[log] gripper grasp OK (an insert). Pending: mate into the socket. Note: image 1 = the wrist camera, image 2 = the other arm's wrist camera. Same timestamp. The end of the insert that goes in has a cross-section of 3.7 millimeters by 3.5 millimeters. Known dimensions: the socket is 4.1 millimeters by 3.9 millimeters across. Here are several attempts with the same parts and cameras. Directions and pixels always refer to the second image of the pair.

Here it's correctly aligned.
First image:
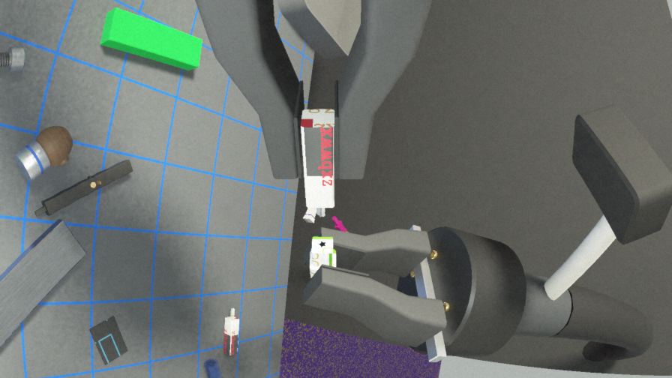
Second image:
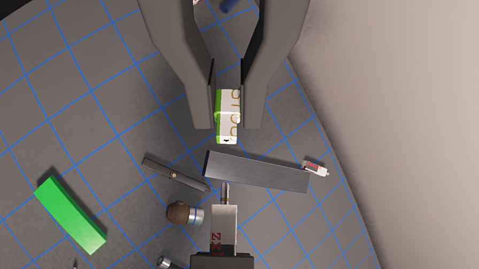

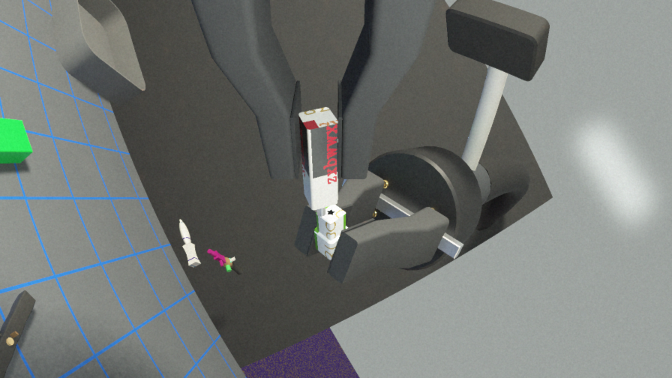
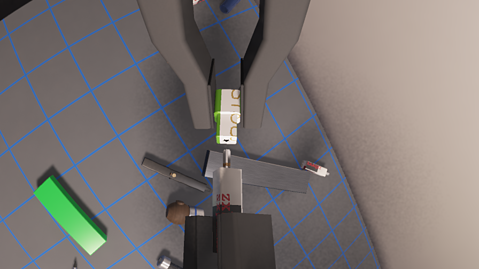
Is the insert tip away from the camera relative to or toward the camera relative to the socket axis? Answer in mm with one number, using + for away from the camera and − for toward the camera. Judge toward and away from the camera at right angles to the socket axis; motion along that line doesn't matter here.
6

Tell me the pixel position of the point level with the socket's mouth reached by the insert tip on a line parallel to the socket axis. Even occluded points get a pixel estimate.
(227, 144)

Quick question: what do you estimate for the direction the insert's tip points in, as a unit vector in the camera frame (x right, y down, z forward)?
[-0.02, -0.93, 0.36]

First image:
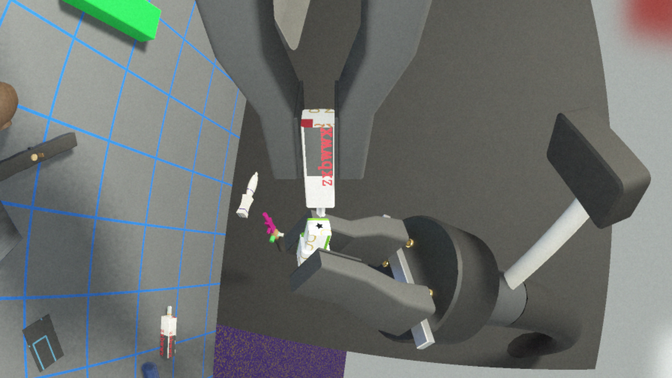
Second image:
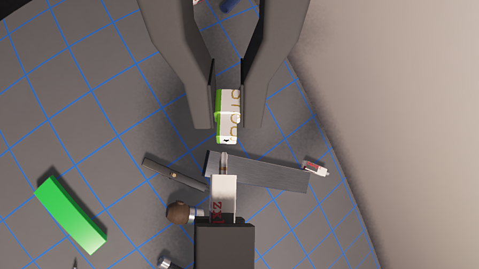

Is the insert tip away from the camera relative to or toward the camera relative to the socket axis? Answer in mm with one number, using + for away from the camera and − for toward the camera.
0

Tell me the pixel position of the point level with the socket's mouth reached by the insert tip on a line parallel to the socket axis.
(224, 140)

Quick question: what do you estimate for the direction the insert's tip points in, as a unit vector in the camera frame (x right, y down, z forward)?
[0.03, -0.99, 0.16]
